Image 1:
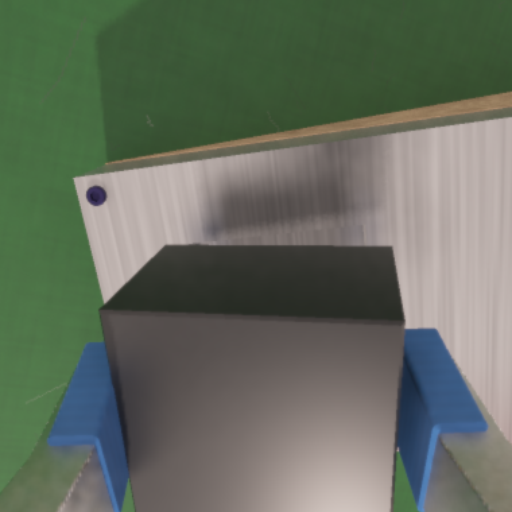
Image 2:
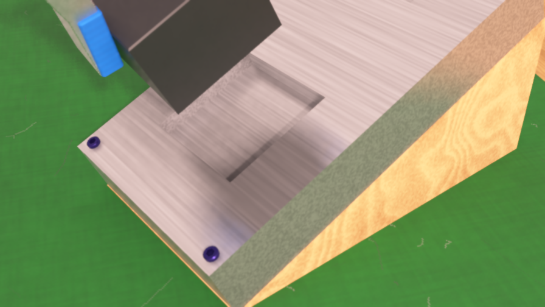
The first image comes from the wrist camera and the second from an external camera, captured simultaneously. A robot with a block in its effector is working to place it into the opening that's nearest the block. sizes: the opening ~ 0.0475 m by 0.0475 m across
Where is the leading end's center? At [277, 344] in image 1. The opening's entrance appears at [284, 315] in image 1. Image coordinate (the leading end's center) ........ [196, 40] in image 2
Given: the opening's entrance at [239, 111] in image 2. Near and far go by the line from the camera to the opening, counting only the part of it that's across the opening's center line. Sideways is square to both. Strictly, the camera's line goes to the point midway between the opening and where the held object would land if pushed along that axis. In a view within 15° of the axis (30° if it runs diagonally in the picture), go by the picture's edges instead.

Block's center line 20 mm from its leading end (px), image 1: [262, 397]
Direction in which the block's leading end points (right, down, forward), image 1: [0.22, -0.39, 0.90]
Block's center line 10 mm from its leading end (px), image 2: [183, 21]
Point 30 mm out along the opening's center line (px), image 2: [210, 54]
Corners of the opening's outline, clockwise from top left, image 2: [158, 124], [247, 51], [325, 97], [230, 182]
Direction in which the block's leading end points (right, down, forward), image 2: [0.35, 0.53, 0.77]
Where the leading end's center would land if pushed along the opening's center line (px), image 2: [228, 102]
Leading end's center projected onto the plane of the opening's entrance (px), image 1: [282, 290]
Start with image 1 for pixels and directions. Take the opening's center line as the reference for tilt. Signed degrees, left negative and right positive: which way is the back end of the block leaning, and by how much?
-5°
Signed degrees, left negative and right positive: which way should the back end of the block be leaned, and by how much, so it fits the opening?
+5°
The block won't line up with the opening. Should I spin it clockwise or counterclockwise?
Spin it 5° counterclockwise.
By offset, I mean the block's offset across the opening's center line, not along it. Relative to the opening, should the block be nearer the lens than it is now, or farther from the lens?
Farther
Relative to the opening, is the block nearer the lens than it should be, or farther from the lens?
Nearer
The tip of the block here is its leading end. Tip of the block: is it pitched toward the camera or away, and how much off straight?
Toward, 3°
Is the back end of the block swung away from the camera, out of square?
Yes
